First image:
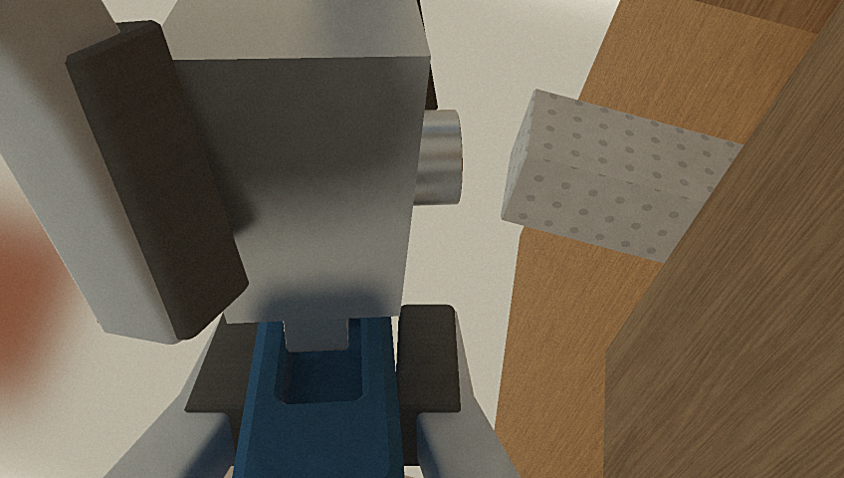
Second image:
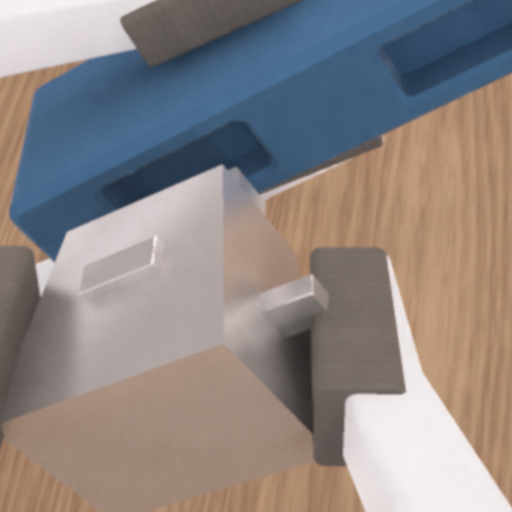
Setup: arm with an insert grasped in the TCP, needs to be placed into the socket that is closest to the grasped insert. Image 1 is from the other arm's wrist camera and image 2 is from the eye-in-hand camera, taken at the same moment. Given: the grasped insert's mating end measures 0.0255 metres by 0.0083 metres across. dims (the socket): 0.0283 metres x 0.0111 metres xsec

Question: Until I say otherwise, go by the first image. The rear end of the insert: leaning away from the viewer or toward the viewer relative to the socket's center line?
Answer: toward
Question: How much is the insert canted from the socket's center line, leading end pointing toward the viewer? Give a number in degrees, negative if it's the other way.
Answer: -4
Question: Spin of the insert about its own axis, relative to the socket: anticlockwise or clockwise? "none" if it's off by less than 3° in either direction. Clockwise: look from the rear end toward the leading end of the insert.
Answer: none
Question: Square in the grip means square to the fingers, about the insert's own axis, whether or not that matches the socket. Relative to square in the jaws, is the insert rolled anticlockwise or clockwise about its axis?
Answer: anticlockwise
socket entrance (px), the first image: (324, 334)
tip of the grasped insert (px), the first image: (320, 294)
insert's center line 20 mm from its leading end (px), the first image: (311, 176)
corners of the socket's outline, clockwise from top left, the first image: (293, 284), (359, 281), (362, 395), (280, 400)
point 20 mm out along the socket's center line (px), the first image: (314, 219)
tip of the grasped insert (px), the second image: (185, 209)
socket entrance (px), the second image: (186, 180)
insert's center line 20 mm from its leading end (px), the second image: (176, 305)
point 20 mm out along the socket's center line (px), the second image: (184, 265)
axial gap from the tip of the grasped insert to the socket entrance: 7.3 mm
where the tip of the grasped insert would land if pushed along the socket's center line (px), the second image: (185, 180)
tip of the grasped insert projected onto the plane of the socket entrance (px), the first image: (323, 334)
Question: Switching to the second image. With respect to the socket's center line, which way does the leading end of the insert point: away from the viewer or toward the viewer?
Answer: toward
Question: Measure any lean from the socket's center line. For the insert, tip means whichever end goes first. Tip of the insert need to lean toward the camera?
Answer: No
